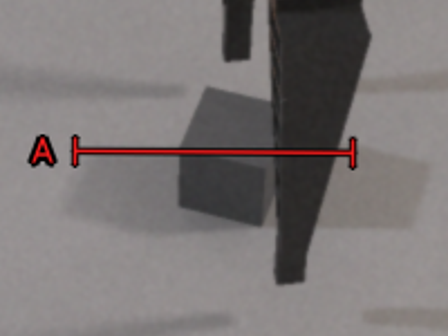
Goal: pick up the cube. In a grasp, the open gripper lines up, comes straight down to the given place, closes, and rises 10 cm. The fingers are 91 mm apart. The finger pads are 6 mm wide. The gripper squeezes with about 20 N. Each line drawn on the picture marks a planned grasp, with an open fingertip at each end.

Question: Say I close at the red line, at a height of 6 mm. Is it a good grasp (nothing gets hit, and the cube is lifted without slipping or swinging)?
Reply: Yes
